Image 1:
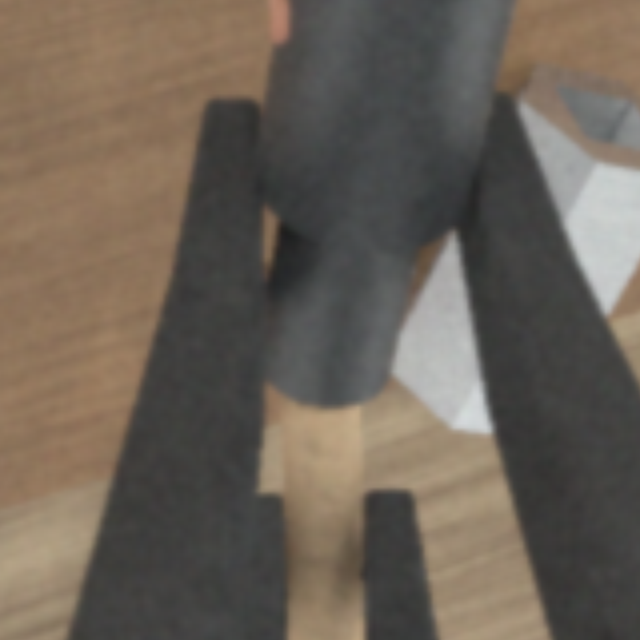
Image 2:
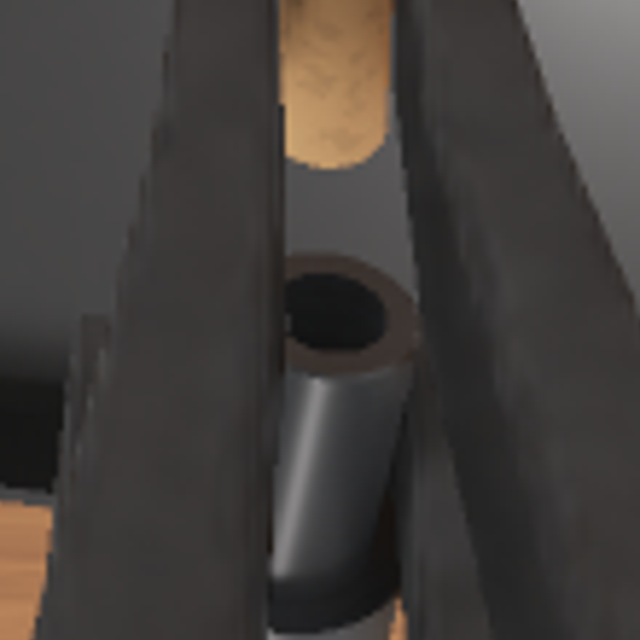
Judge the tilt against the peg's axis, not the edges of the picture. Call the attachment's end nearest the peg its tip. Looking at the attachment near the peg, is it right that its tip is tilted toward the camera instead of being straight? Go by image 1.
No
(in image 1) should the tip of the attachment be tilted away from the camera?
no
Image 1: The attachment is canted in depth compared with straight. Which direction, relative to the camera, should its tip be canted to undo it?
Toward the camera
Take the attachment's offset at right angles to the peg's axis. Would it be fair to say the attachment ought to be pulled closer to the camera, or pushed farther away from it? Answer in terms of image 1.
pushed
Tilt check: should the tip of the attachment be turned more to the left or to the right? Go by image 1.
right
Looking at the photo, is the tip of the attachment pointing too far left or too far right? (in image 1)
It's pointing too far left.
